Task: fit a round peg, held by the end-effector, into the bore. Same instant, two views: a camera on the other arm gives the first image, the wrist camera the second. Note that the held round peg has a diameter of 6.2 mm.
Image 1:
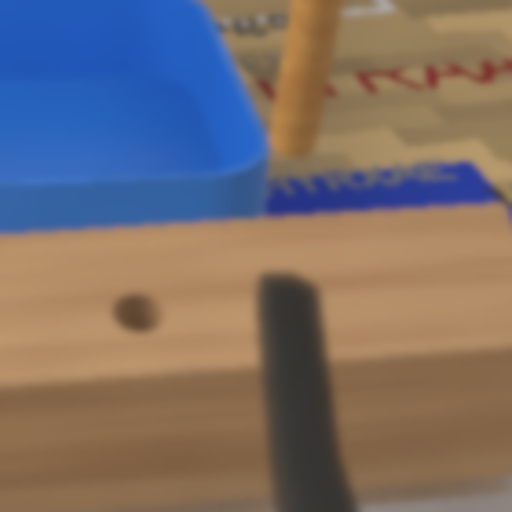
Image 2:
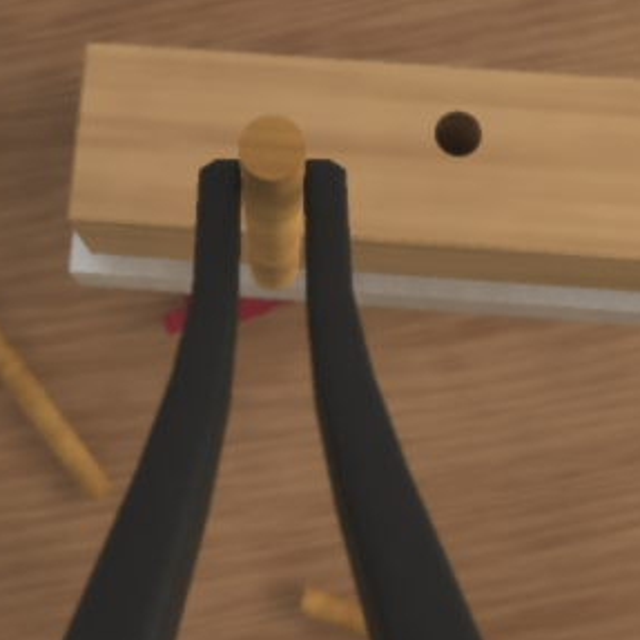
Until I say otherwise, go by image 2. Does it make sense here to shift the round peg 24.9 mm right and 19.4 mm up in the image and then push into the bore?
Yes. It's already straight, so go ahead.
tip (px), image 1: [292, 141]
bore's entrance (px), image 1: [138, 313]
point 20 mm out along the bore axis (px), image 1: [153, 196]
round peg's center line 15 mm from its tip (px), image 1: [308, 53]
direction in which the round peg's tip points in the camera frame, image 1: [-0.07, 0.70, 0.71]
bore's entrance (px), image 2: [458, 133]
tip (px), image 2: [274, 266]
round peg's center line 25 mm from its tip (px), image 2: [273, 225]
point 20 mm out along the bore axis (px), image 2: [473, 93]
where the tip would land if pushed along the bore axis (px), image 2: [275, 275]
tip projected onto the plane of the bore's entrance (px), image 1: [284, 182]
